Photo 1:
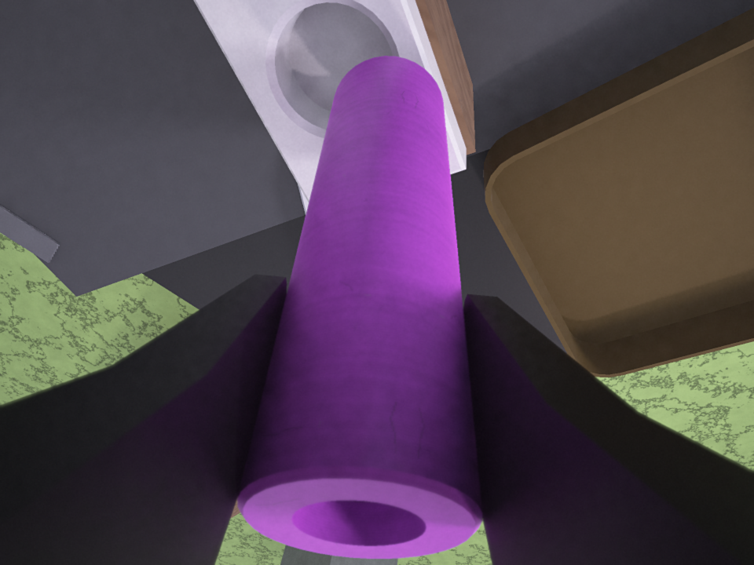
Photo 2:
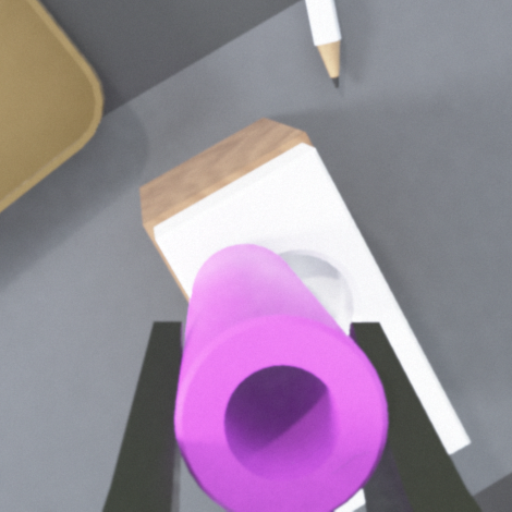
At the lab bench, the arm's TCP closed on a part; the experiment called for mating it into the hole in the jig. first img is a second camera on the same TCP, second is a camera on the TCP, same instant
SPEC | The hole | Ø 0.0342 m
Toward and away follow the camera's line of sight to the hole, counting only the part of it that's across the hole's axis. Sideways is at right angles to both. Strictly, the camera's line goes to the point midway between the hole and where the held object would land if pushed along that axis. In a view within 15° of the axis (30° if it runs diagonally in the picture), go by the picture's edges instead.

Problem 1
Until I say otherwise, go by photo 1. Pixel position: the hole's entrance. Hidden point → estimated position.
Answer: (332, 73)
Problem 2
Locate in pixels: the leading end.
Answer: (388, 112)
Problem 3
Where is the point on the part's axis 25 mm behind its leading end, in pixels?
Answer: (384, 162)
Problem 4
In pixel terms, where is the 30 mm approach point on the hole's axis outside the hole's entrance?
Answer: (305, 110)
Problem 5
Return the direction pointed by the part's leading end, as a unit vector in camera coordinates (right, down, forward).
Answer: [0.05, -0.72, 0.69]
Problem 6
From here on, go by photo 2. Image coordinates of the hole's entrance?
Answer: (299, 312)
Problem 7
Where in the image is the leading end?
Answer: (244, 297)
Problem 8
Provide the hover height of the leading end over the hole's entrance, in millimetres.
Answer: 4.9
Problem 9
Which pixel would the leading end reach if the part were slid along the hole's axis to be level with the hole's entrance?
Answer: (242, 292)
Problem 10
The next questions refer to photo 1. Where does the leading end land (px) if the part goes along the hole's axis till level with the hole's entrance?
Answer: (390, 106)
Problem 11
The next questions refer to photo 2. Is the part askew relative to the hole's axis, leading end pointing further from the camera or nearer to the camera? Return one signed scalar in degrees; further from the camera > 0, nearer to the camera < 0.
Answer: 9
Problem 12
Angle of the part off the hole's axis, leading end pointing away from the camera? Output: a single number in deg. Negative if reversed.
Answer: 9
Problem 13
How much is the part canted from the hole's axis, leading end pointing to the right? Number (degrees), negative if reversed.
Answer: 1
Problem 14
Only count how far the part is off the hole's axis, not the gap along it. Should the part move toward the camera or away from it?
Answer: away
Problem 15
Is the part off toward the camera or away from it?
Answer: toward
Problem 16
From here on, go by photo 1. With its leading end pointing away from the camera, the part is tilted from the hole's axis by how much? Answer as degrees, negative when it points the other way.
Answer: -4
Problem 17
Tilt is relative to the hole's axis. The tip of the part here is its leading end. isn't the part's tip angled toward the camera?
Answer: yes
